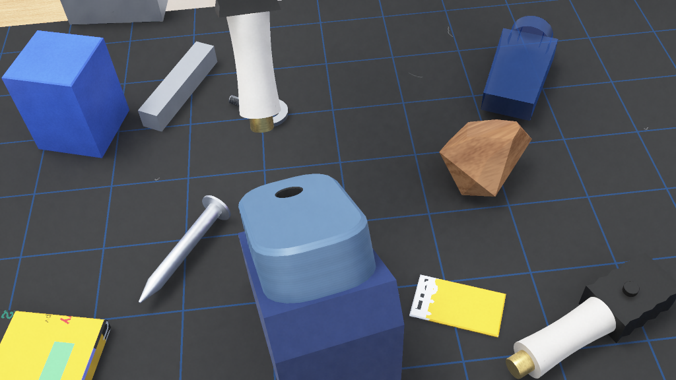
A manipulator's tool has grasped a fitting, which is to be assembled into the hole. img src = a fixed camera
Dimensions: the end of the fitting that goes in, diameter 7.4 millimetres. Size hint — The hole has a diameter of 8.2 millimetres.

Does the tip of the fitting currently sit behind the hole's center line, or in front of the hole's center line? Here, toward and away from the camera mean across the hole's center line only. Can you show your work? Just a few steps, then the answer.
Leading end at (262, 128), hole at (289, 192)
Gap along the axis ≈ 18.3 mm
Pushed straight in, it lands at (274, 181)
Its miss has a component of 13.4 px away from the viewer
Scale that way ≈ 1.03 px/mm
Offset = 13.4 / 1.03 = 13.0 mm
Answer: Behind
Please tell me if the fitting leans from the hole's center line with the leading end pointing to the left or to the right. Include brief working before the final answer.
Leading end at (262, 128)
30 mm back along its center line: (250, 35)
If it were straight, that would be at (240, 34)
The difference has a component of 9.7 px to the right
At about 3.33 px/mm, that's 9.7 / 3.33 = 2.9 mm
Its tail end leans asin(2.9 / 30) = 6° that way, so its leading end points to the left
Answer: Left
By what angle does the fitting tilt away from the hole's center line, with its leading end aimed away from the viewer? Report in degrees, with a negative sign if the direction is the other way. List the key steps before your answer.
If it were straight, the fitting would be seen about 76° from end-on
It's seen about 69° from end-on
Its tail end leans 76 - 69 = 7° toward the viewer, so its leading end points away from the viewer
Answer: 7
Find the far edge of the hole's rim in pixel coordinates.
(287, 187)
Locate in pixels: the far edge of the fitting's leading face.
(261, 124)
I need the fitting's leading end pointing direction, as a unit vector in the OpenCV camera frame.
[0.07, 0.90, 0.44]
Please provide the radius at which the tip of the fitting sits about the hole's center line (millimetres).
13.5 mm
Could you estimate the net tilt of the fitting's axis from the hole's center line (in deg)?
8°
